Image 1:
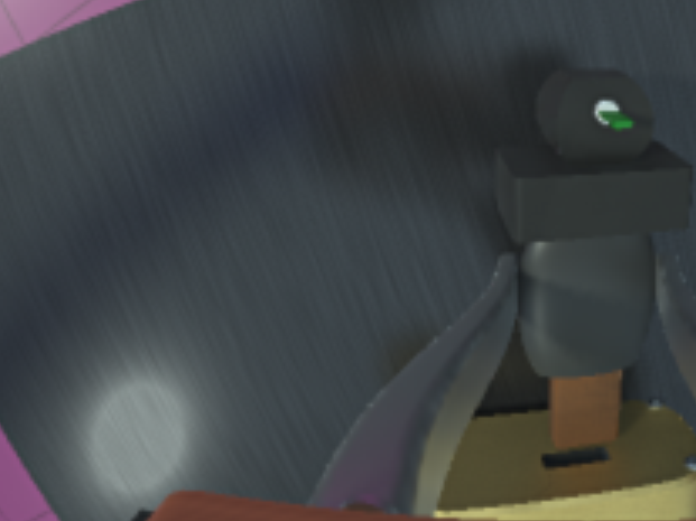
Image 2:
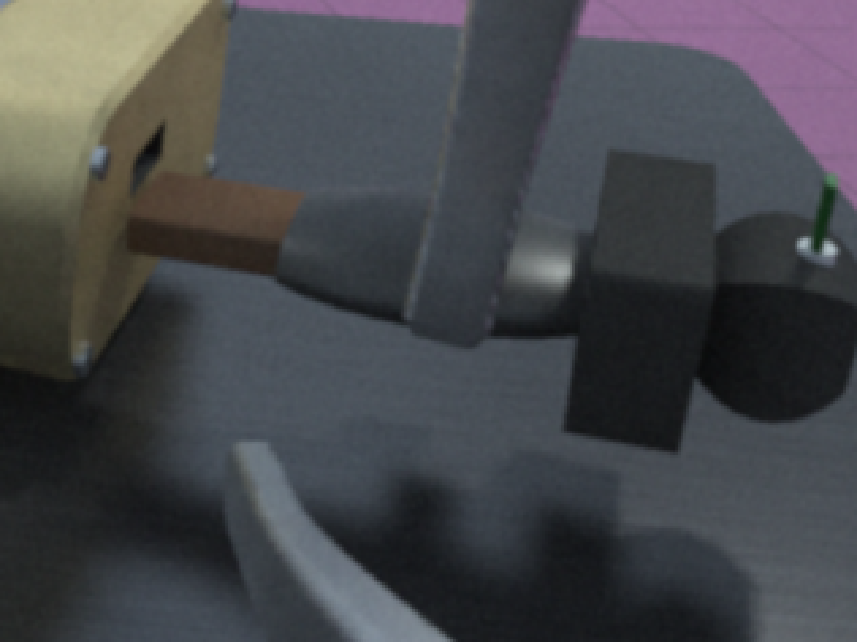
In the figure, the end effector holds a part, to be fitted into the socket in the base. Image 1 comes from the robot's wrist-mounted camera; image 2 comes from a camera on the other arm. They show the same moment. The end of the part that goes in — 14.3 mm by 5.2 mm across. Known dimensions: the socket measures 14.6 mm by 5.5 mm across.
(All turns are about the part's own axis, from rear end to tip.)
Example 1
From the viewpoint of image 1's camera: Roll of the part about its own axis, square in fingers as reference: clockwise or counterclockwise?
counterclockwise

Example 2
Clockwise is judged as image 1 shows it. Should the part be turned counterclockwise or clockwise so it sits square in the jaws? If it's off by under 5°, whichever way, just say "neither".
clockwise
